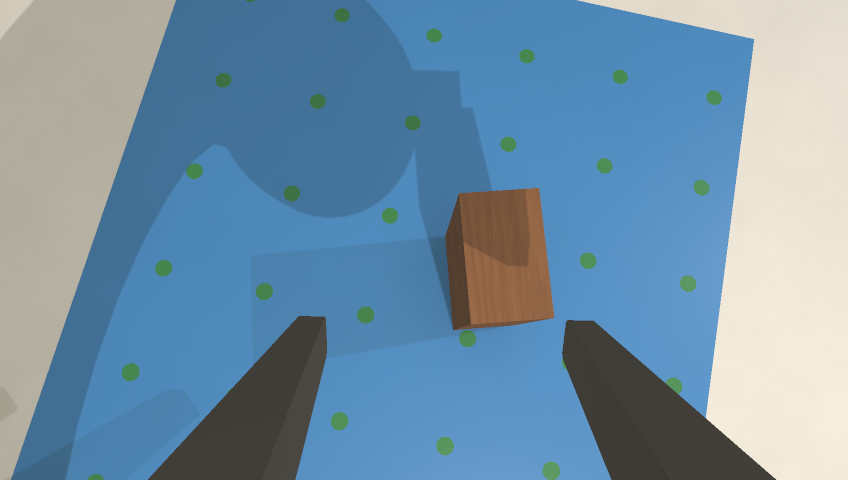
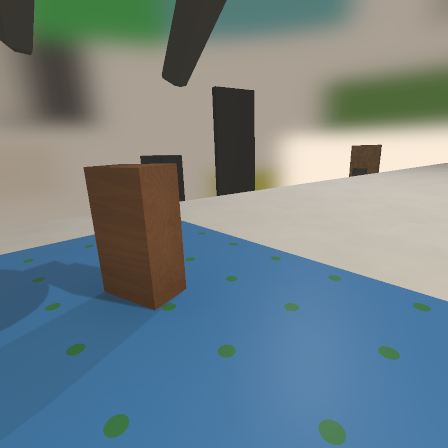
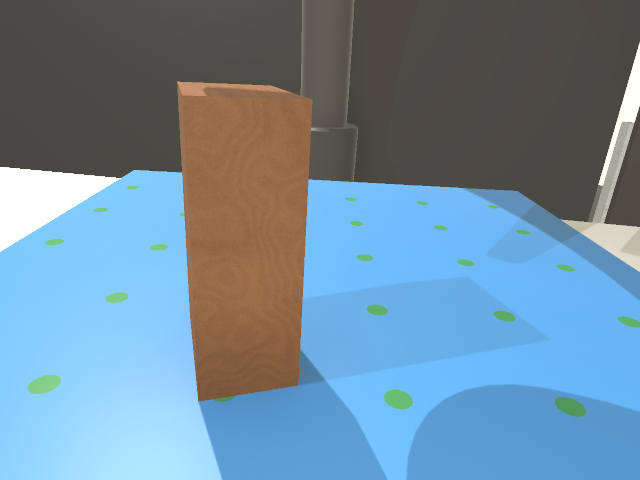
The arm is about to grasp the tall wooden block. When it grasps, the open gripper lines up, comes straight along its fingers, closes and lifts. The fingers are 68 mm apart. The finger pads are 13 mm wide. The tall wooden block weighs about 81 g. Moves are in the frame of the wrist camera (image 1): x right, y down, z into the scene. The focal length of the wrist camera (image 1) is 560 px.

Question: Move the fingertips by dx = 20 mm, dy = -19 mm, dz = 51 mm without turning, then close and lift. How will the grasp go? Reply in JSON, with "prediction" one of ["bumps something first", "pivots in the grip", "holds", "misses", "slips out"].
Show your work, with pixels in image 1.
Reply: Open fingertips: [404, 259] and [583, 263]
Their height above the table: 85 mm
Way in: clear.
The fingers overlap it by 6 mm from their tips.
Width at the pads: 31 mm
Once gripped, the pads press on it about 5° from head-on.
Weight: about 81 g
Center of mass: [489, 269]
The pads can hold that.
Answer: {"prediction": "holds"}

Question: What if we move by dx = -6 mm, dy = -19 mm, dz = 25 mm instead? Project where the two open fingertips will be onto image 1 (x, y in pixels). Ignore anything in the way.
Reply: [320, 262] and [525, 265]

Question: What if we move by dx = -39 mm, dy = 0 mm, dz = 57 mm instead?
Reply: [250, 309] and [425, 311]

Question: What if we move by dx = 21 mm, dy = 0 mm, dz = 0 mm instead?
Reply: [399, 334] and [636, 337]

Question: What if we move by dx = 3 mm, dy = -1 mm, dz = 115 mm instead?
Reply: [373, 292] and [511, 294]

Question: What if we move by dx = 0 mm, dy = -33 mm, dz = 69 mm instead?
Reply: [355, 224] and [522, 227]
